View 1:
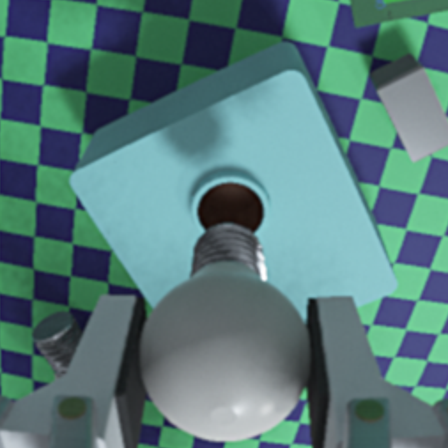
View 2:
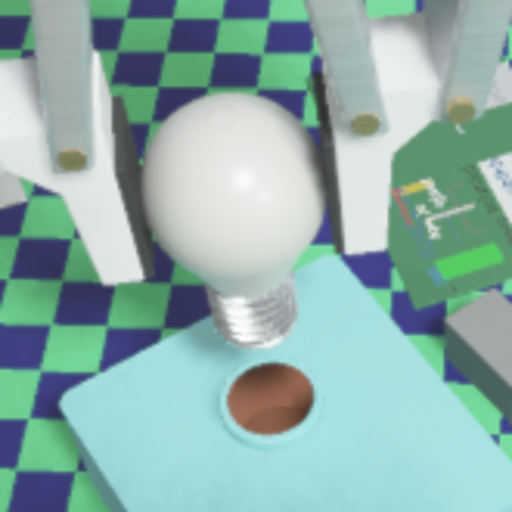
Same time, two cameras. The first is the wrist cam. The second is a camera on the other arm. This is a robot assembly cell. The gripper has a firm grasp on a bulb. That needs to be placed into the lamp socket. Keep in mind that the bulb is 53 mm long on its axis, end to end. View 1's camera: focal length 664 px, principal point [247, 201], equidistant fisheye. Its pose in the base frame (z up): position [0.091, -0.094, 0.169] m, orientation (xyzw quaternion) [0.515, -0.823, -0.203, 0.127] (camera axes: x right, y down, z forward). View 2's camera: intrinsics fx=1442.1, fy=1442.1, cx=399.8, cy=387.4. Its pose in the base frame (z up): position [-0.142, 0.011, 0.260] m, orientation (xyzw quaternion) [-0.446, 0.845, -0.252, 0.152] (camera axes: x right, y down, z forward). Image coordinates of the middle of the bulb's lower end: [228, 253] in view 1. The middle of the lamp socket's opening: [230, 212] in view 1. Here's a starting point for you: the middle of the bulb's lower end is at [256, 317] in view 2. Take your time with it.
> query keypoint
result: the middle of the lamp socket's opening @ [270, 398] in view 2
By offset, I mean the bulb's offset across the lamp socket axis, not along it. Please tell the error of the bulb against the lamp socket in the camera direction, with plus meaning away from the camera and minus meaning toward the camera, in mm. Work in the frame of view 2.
+2.5 mm
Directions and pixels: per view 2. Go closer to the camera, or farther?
Closer.
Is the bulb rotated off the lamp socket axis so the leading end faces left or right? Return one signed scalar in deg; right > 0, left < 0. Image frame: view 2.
-1
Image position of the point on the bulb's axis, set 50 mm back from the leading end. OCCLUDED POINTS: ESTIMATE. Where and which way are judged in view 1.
[224, 404]
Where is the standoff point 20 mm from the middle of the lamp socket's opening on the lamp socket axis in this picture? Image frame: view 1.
[228, 251]
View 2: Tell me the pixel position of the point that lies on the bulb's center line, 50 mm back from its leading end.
[224, 133]
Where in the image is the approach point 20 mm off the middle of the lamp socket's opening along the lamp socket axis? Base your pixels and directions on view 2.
[259, 341]
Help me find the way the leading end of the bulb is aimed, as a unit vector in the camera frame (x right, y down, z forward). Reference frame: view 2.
[0.02, 0.57, 0.82]
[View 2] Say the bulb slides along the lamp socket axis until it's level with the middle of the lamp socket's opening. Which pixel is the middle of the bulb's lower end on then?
[269, 388]
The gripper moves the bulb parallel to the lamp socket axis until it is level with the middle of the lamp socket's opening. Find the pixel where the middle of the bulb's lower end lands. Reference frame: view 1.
[230, 204]
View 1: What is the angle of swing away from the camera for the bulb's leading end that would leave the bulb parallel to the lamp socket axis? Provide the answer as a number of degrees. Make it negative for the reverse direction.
0
